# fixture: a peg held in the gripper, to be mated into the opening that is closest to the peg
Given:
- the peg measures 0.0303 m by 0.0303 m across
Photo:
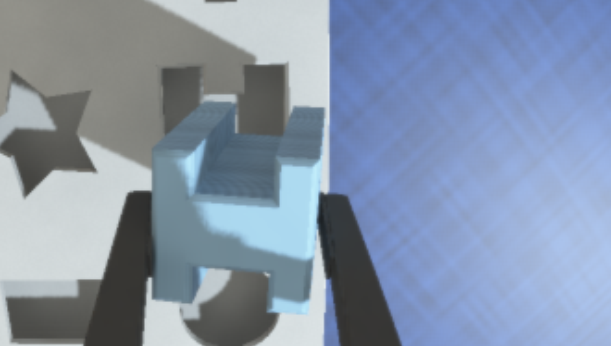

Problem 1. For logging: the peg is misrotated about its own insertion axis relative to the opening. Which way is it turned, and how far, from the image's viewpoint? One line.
clockwise 3 degrees
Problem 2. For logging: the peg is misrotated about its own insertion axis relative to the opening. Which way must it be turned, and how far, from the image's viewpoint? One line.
counterclockwise 3 degrees
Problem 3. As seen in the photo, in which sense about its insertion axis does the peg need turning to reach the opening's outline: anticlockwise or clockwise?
anticlockwise
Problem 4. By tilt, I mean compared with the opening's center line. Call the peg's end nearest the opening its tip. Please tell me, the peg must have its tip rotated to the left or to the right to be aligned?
To the left.
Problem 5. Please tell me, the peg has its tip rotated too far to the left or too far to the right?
Too far to the right.
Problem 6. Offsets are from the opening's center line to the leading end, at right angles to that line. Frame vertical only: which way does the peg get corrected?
Toward the top
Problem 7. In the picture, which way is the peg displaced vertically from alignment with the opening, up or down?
Down
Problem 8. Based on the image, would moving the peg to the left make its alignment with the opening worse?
No
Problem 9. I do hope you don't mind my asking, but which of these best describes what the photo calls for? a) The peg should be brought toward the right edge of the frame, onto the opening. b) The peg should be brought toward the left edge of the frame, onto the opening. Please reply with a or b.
b
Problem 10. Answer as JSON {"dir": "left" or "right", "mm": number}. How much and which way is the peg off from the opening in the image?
{"dir": "right", "mm": 9.2}
